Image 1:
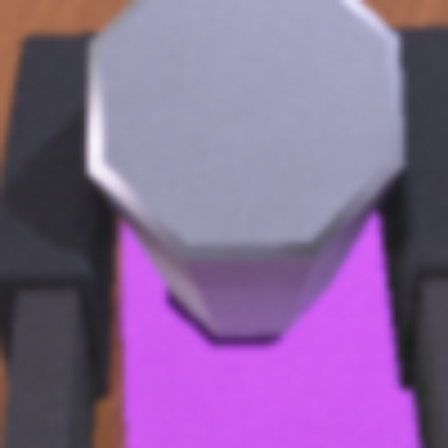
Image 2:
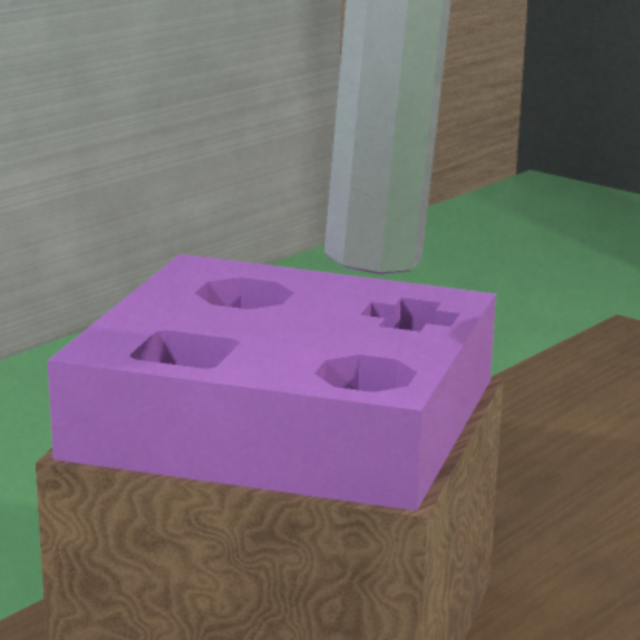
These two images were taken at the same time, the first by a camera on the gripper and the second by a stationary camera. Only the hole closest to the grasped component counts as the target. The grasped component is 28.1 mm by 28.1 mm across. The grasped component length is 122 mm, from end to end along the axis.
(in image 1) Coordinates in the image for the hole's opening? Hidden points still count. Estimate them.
(241, 271)

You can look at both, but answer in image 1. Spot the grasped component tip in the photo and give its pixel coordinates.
(249, 255)

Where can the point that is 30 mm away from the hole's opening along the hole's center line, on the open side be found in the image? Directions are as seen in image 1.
(251, 254)

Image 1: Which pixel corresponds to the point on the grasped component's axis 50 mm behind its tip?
(248, 214)

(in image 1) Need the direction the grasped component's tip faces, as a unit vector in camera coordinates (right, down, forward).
[-0.10, 0.25, 0.96]

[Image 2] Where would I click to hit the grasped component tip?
(372, 259)

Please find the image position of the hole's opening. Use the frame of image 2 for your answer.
(366, 372)

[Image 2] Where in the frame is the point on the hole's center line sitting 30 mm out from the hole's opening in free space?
(368, 282)

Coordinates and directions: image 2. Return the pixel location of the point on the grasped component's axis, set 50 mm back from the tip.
(389, 98)

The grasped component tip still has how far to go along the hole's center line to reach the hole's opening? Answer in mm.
37.4 mm

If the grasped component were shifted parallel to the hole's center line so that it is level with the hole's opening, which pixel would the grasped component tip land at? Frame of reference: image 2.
(369, 372)

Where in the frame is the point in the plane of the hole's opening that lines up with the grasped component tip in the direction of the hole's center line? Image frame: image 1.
(237, 276)

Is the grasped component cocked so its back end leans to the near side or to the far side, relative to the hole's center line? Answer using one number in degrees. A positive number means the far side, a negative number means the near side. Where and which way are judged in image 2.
-1

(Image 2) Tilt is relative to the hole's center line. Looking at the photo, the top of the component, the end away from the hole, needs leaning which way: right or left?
left

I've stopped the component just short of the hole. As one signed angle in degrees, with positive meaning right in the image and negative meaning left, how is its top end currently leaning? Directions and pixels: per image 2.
4°
